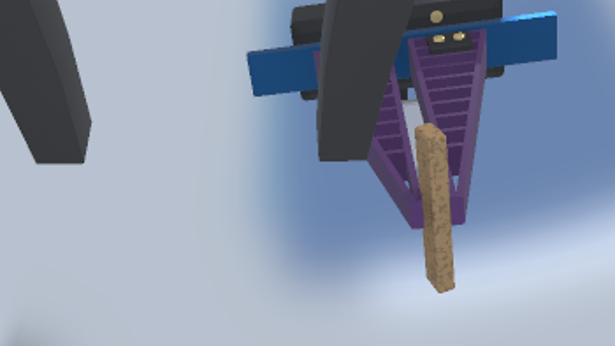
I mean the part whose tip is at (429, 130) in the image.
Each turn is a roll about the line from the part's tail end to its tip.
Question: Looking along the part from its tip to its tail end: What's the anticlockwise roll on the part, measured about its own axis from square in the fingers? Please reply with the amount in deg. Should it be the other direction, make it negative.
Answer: +20

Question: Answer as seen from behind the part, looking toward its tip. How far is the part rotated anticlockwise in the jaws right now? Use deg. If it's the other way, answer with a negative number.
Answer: -20

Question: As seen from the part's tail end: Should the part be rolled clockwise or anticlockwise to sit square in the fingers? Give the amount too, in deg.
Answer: 20 deg anticlockwise
